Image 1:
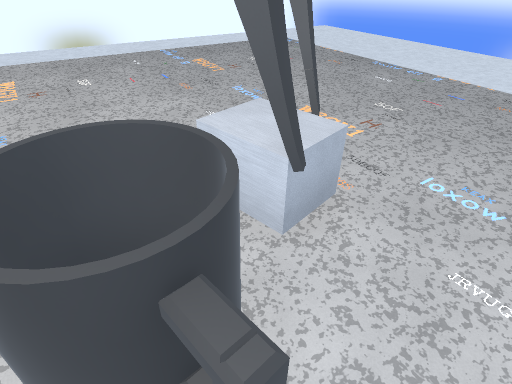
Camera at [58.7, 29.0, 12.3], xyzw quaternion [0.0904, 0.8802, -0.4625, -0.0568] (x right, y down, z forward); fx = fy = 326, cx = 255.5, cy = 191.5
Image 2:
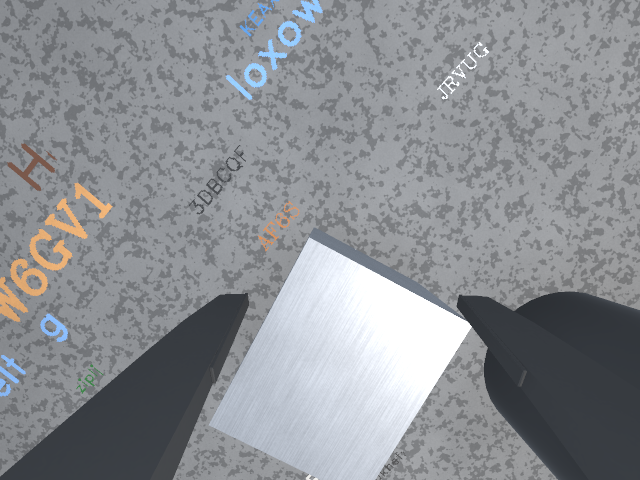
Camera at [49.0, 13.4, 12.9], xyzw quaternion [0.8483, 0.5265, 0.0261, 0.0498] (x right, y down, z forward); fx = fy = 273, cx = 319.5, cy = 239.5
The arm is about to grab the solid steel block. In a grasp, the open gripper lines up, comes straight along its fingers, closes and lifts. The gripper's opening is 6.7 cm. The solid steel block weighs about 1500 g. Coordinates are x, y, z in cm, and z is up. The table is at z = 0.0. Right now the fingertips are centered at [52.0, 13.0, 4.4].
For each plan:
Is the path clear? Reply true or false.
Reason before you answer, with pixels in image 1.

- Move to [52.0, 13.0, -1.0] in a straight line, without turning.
Path of the gripper's tip: [309, 137] to [300, 212]
Height above the table: 4.4 cm to -1.0 cm
After 0.4 cm, a finger hits the solid steel block at [292, 156].
Answer: false
